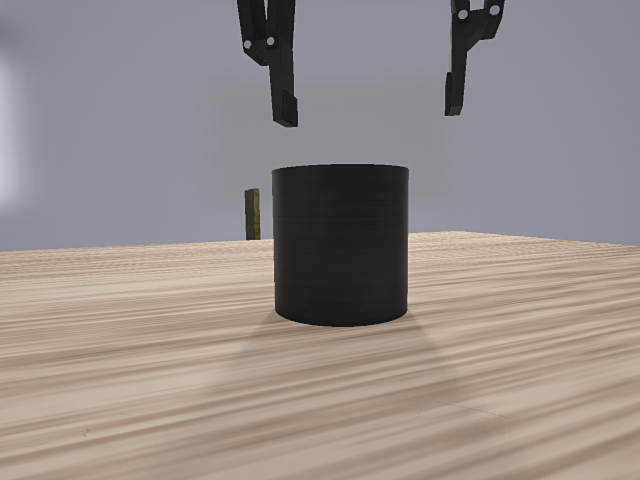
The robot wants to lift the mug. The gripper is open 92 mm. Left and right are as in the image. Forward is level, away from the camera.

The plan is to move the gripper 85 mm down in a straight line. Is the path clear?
No
